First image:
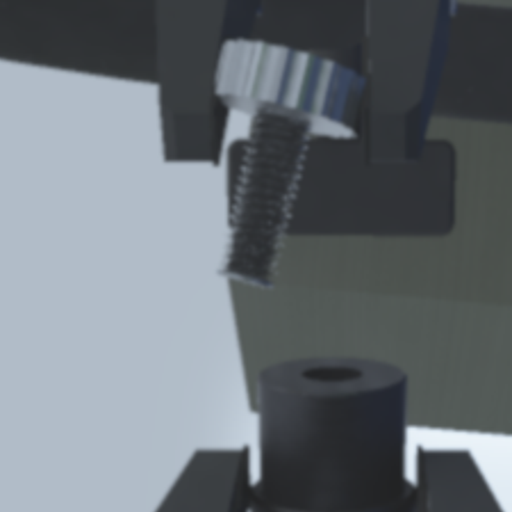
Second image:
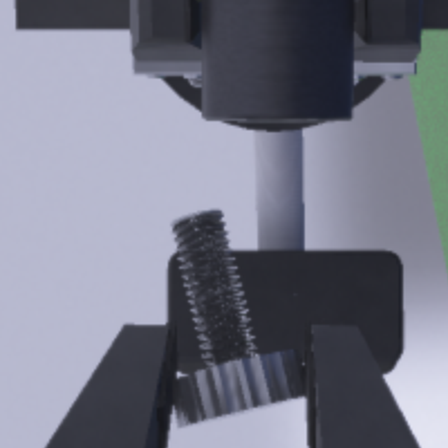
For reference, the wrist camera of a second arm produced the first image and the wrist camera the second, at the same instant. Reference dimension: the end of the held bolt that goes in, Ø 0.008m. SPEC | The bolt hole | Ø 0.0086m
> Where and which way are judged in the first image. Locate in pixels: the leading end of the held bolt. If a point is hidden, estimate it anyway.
[244, 281]
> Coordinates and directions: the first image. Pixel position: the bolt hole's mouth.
[332, 374]
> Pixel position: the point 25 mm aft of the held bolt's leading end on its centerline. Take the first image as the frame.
[290, 90]
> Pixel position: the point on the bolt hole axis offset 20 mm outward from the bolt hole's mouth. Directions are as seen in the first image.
[331, 226]
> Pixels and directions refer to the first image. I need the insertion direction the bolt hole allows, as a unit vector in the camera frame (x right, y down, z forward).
[0.00, 0.95, 0.32]
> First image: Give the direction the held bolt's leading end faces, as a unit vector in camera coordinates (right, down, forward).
[-0.25, 0.96, 0.11]
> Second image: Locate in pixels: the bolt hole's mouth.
[277, 120]
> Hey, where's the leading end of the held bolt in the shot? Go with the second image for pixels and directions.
[196, 217]
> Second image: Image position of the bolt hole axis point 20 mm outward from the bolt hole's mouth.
[276, 266]
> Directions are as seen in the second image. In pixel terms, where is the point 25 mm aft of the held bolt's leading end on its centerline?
[238, 388]
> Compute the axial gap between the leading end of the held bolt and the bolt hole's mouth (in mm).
13.4 mm
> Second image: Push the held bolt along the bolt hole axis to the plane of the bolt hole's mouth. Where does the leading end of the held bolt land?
[196, 120]
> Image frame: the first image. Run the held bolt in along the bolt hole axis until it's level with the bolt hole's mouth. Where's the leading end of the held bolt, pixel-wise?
[247, 381]
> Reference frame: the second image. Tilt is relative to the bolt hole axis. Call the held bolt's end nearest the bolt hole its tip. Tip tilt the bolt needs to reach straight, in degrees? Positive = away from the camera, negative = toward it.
-13°
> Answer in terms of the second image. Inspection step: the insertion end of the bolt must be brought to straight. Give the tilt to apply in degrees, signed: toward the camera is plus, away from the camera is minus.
13°
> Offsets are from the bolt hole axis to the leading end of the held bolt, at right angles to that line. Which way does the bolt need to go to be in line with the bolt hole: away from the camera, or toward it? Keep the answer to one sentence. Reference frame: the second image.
It needs to go toward the camera.
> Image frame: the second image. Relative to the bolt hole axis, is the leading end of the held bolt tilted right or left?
Left
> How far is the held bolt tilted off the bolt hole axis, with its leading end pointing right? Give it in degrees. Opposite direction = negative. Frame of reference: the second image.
-14
